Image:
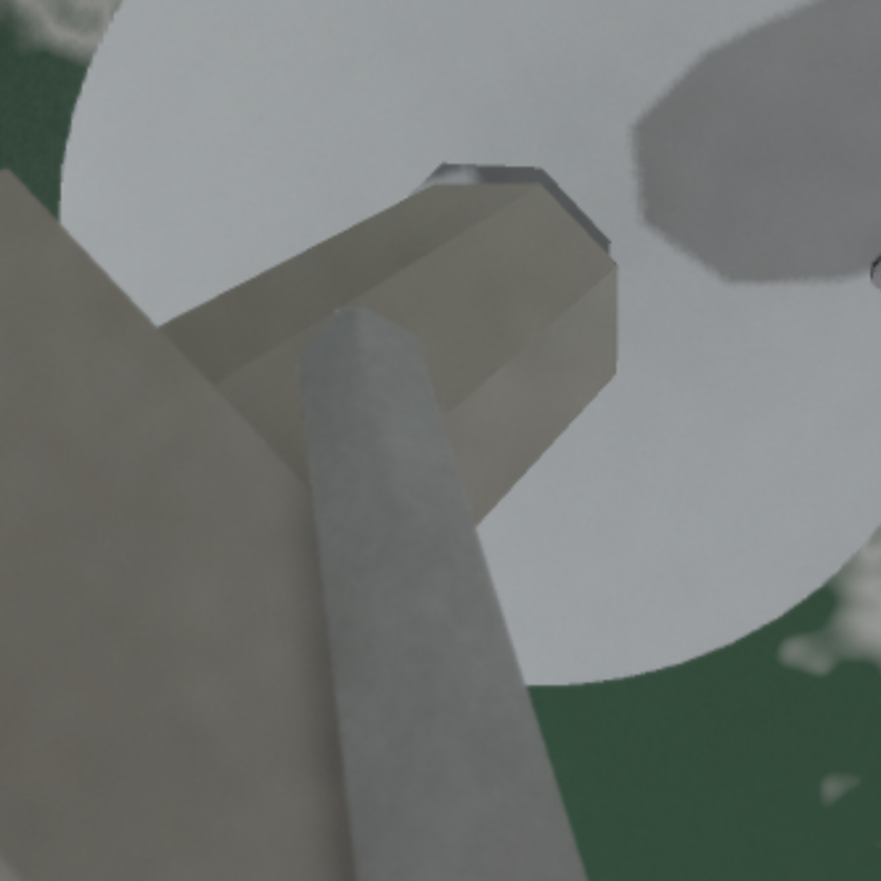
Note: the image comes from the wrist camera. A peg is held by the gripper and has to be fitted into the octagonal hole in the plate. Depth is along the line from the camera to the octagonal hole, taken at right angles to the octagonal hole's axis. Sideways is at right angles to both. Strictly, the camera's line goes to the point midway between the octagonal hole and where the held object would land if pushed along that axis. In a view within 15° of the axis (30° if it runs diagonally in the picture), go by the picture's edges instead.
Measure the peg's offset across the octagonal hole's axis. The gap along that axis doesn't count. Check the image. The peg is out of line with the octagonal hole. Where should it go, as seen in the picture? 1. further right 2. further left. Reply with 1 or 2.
2
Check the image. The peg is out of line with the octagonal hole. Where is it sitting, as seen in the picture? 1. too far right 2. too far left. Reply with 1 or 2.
1
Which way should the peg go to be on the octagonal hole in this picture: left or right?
left
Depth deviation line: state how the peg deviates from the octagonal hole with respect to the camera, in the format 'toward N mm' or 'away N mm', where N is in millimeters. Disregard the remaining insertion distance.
toward 7.3 mm
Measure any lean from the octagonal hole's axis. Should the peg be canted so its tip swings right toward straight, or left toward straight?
Left
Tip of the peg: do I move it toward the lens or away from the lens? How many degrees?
Toward the lens, 1.8°
